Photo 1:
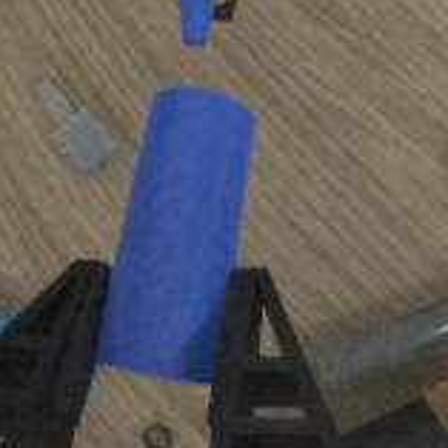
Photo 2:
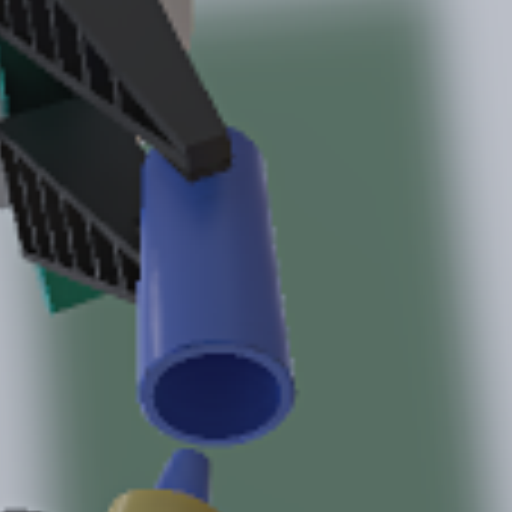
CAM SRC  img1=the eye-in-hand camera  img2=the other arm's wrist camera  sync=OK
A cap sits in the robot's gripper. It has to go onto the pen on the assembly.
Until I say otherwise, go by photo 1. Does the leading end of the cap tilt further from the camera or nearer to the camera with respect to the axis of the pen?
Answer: Further

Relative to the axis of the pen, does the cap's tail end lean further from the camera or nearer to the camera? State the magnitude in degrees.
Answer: Nearer, 11.3 degrees

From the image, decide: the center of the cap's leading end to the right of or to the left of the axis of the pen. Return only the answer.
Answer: Right
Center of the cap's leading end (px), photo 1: (203, 112)
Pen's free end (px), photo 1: (194, 43)
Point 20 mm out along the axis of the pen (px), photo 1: (189, 162)
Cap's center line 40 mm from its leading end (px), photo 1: (159, 362)
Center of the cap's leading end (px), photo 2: (217, 398)
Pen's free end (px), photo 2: (191, 462)
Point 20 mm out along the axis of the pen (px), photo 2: (227, 337)
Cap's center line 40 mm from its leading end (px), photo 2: (204, 182)
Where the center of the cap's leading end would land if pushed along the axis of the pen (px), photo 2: (195, 476)
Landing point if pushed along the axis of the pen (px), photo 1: (206, 43)

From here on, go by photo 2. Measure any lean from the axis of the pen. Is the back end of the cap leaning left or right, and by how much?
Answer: Left, 14.3°

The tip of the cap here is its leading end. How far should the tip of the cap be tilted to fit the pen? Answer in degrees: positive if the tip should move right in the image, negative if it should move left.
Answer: -14.3°
